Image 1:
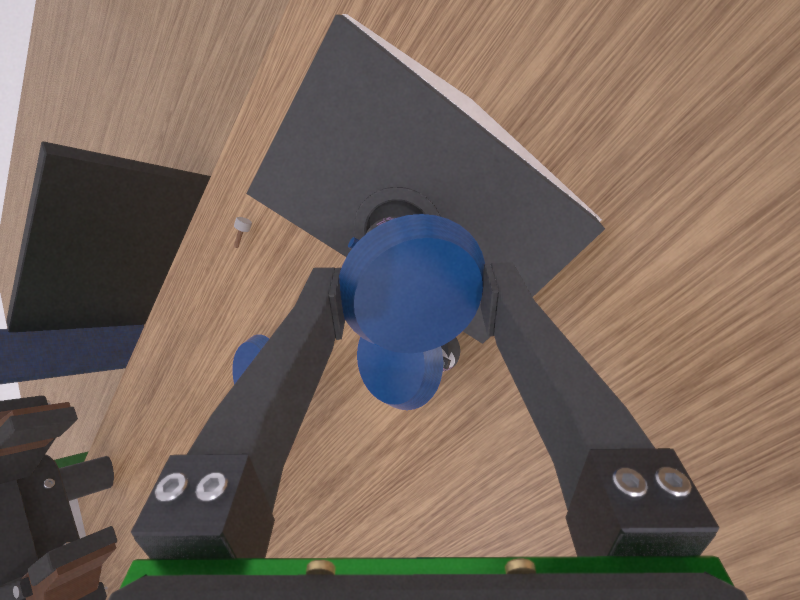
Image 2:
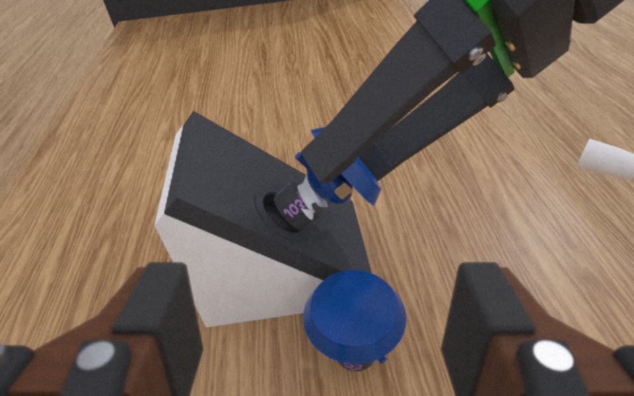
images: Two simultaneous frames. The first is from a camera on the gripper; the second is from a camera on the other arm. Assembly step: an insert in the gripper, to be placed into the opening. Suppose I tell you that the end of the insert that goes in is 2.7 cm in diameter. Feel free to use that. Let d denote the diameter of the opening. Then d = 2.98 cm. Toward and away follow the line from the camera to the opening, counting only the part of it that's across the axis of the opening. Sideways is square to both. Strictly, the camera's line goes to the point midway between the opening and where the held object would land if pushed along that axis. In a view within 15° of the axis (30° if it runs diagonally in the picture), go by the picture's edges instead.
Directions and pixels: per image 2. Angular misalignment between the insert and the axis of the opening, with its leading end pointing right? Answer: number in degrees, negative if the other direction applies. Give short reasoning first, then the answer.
Leading end at [288, 213]
20 mm back along its center line: [313, 192]
If it were straight, that would be at [309, 193]
The difference has a component of 2.9 px right
At about 1.69 px/mm, that's 2.9 / 1.69 = 1.7 mm
Its tail end leans asin(1.7 / 20) = 5° that way, so its leading end points left
Answer: -5
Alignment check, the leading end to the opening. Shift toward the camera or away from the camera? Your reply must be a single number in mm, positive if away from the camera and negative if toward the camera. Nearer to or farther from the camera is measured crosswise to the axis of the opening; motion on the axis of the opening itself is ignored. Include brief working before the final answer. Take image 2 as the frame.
Image 2: leading end at [288, 213], opening at [284, 212]
Image 1: leading end at [391, 243], opening at [397, 232]
Let g be the gap along the axis, d the offset away from image 2's camera, and s the offset to the right in image 2
s ≈ 2.6 mm
In image 2 it looks 1.2 mm out along the axis: 0.85 g + 0.53 d = 1.2
In image 1 it looks -1.8 mm across the axis (right is positive): 0.82 d + 0.57 s = -1.8
Solving: g = 3.9 mm, d = -4.0 mm
Answer: 4.0
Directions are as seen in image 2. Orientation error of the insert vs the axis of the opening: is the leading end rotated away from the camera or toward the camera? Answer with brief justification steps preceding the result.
If it were straight, the insert would be seen about 58° from end-on
It's seen about 75° from end-on
Its tail end leans 75 - 58 = 17° away from the camera, so its leading end points toward the camera
Answer: Toward
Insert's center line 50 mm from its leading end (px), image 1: [418, 296]
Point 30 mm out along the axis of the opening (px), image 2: [314, 181]
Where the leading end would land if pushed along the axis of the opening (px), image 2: [284, 217]
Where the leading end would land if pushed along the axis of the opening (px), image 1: [392, 239]
